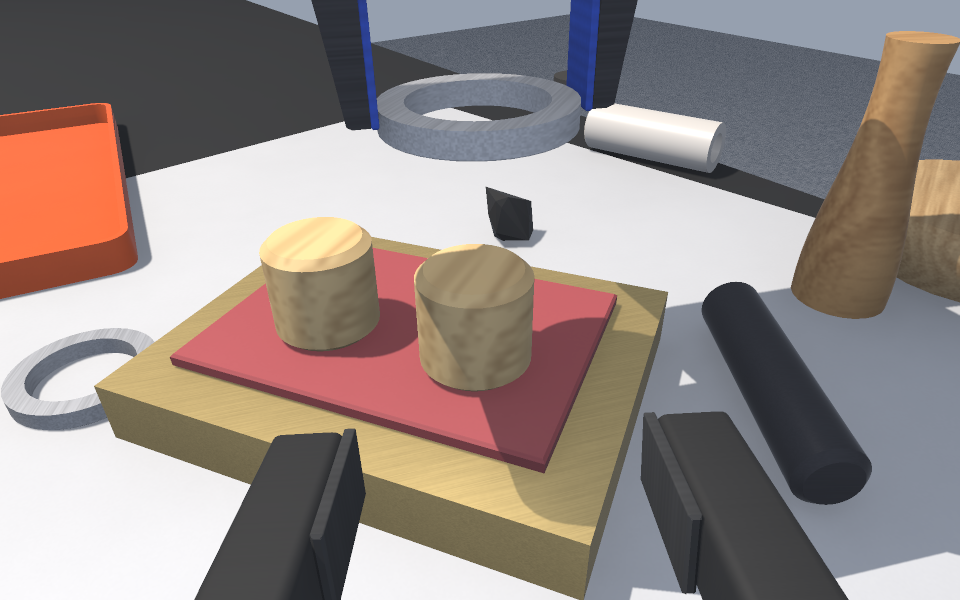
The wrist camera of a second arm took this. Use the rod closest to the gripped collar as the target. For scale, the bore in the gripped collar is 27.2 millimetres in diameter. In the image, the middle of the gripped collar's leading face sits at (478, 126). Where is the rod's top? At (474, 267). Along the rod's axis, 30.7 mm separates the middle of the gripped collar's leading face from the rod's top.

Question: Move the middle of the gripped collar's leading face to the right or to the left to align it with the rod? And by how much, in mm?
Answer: 1.3 mm left

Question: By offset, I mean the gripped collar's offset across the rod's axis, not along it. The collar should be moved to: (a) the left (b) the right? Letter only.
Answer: a

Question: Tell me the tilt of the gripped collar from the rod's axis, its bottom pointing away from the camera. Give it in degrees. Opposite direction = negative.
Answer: 0

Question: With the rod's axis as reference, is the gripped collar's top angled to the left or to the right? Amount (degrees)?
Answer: 0°

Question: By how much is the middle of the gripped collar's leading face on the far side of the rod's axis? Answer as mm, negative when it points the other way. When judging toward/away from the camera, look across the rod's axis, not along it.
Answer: -0.2
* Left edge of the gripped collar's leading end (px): (378, 128)
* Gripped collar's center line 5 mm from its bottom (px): (477, 99)
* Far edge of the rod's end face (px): (473, 243)
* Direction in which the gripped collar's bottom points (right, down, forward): [0.02, 0.84, 0.54]
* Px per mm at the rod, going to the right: 4.7
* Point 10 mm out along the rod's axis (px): (473, 225)
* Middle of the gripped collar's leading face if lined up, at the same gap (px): (471, 125)
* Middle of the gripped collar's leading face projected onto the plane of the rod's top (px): (480, 268)
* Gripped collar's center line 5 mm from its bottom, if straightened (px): (478, 99)
